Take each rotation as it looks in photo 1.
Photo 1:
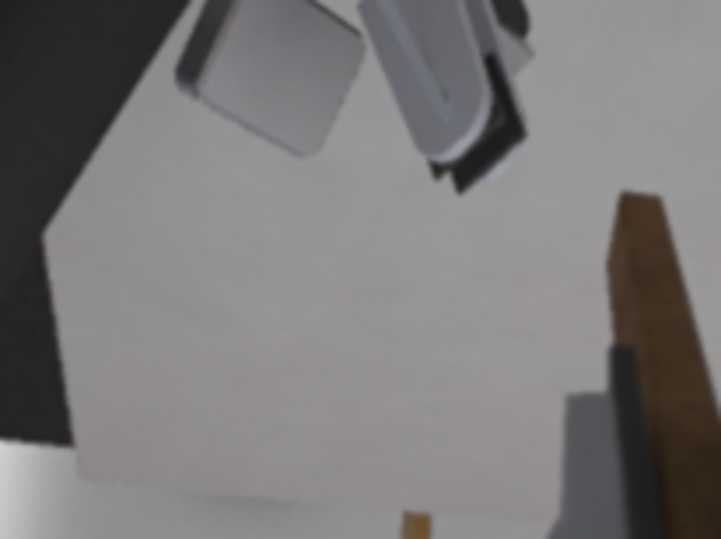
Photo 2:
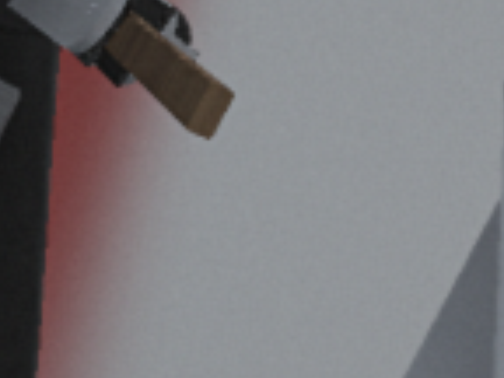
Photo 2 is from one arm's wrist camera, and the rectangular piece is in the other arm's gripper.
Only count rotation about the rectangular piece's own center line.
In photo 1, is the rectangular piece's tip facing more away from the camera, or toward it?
Away
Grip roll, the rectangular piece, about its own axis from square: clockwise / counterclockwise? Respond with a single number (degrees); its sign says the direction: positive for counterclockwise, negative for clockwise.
-9
